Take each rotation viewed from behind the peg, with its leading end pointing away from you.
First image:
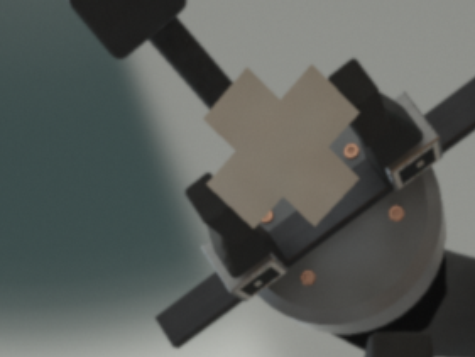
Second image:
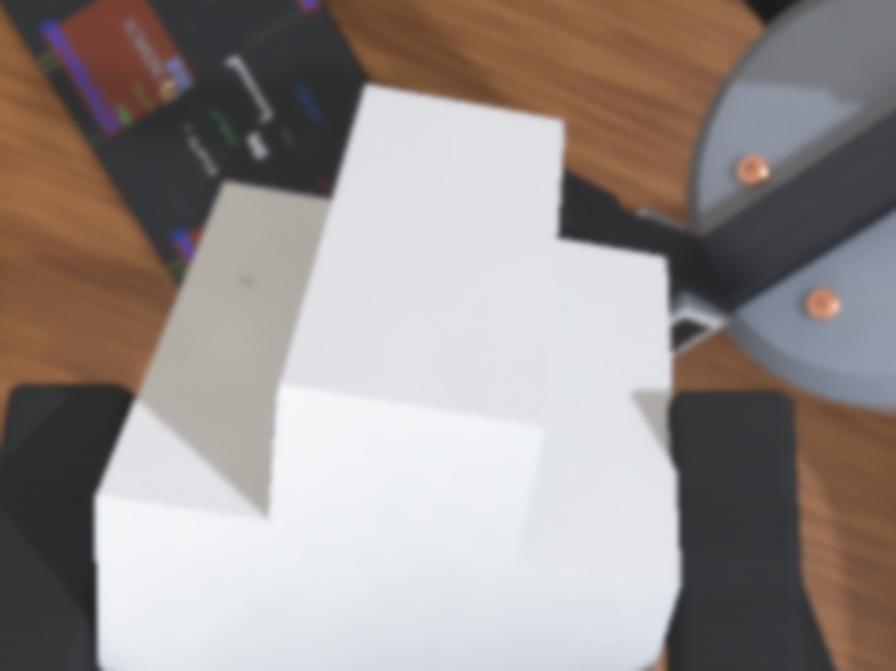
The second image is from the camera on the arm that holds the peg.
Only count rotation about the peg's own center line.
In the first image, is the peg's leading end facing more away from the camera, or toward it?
toward
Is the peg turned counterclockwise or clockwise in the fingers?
clockwise
